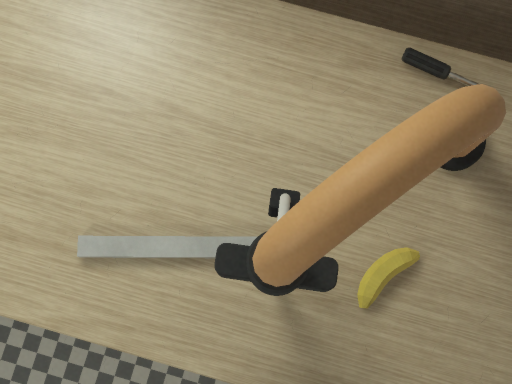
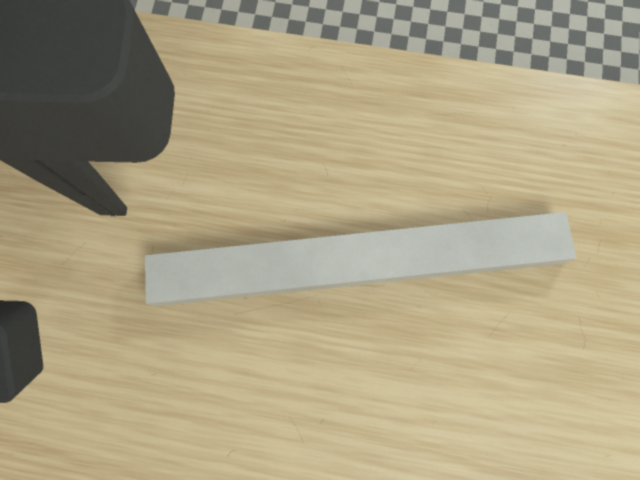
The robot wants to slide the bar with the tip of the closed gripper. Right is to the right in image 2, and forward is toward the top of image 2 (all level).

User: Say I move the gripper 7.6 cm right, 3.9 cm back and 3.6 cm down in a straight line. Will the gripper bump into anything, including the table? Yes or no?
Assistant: Yes
